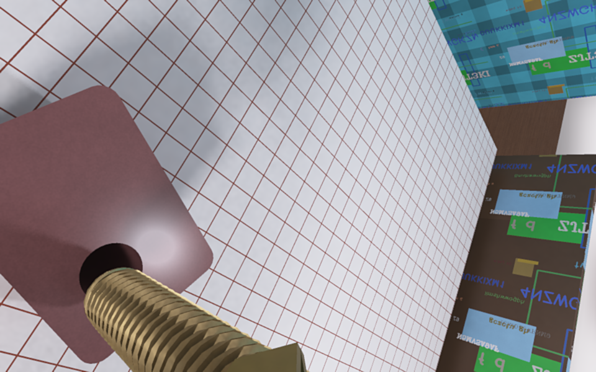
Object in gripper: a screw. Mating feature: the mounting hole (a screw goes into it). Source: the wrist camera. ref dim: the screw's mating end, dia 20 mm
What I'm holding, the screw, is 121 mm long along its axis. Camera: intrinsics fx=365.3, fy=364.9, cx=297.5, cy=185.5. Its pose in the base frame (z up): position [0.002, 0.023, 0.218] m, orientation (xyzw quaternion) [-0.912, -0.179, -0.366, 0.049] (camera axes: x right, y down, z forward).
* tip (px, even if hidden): (117, 297)
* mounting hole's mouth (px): (112, 272)
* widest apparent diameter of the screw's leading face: 65 px
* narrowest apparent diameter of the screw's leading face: 52 px
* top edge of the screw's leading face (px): (117, 269)
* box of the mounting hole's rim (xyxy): [79, 242, 142, 302]
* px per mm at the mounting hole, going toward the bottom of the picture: 2.7
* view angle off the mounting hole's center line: 22°
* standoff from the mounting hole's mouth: 19 mm
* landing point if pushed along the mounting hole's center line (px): (100, 283)
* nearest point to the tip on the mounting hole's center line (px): (131, 284)
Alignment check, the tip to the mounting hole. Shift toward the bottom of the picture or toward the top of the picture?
up
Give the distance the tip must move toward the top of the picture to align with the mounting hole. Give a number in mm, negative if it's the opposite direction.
3
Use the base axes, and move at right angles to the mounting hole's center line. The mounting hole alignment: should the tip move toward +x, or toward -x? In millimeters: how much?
3 mm +x
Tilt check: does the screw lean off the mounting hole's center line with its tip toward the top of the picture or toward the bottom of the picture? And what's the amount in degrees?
0°
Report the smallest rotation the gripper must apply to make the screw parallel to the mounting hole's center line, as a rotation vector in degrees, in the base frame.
[0, 0, 0]
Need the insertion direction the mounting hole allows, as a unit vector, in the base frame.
[0.00, 0.00, -1.00]
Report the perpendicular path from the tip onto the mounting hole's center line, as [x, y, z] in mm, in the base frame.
[2.5, 4.5, 0.0]
